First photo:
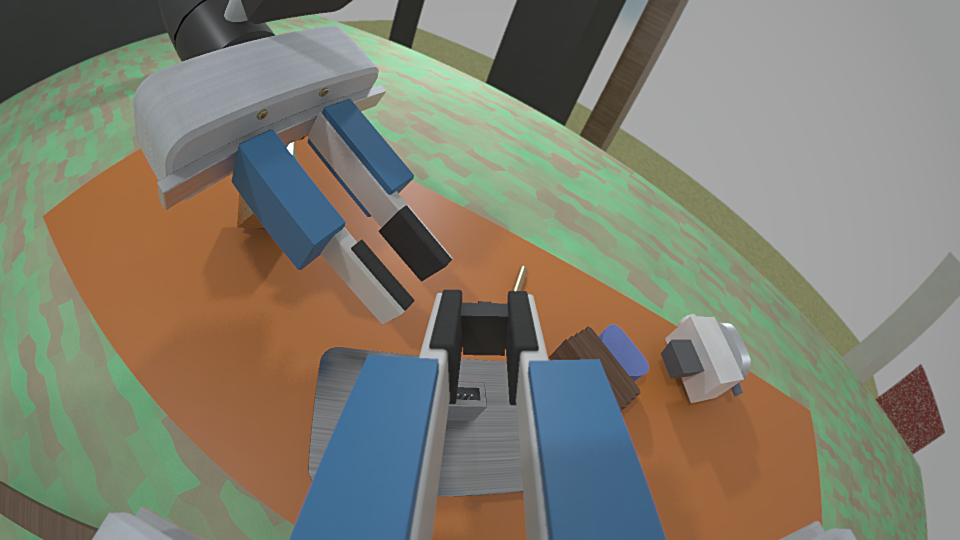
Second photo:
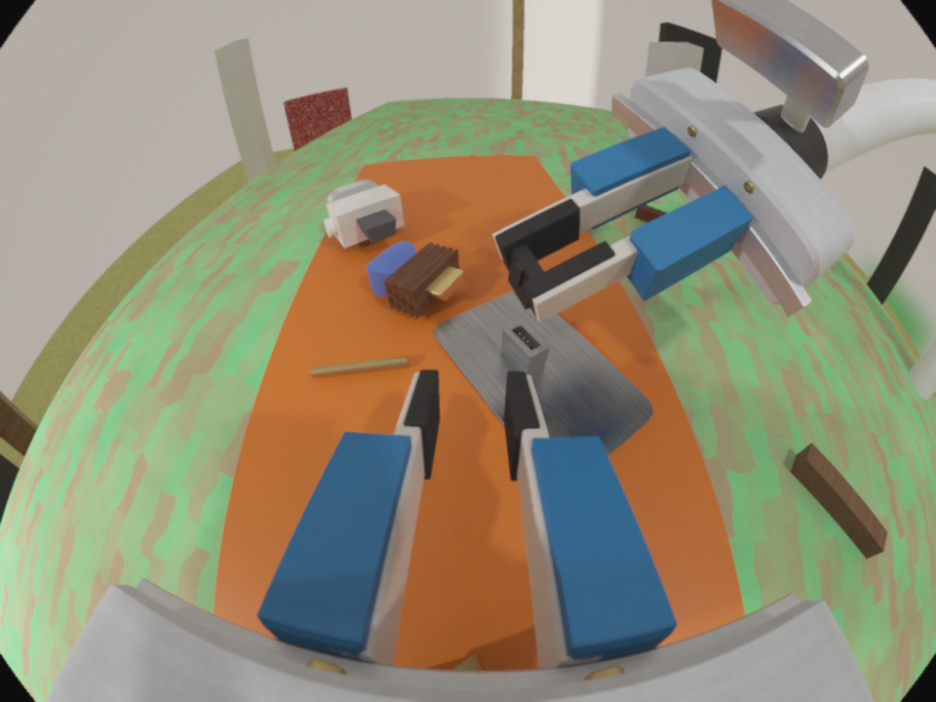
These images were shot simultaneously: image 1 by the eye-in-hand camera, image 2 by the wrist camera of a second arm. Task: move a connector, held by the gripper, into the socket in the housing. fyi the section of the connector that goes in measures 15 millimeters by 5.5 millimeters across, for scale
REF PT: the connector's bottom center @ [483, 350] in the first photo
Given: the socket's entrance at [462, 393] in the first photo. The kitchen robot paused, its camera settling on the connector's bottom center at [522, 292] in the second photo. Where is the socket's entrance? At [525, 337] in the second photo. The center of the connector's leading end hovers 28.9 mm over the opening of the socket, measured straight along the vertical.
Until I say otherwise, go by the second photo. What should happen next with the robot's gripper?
Swing the connector's upper end 4° to the left and 19° away from the viewer, pivoting on its bottom. Roll it 9° anticlockwise, as seen from its upper end. Shift the connector 4.1 mm to the right and 3.4 mm away from the viewer. Then guide it straight in.
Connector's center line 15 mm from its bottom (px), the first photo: [484, 321]
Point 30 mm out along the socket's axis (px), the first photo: [485, 361]
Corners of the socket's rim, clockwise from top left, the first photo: [444, 386], [479, 387], [480, 400], [445, 399]
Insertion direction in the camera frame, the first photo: [-0.31, 0.65, 0.69]
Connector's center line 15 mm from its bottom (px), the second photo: [526, 271]
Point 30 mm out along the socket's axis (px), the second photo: [533, 286]
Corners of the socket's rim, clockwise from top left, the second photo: [511, 329], [520, 325], [541, 345], [531, 350]
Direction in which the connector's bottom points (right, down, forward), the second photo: [0.02, 0.36, 0.93]
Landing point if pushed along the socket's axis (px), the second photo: [516, 341]
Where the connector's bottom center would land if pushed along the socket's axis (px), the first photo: [462, 382]
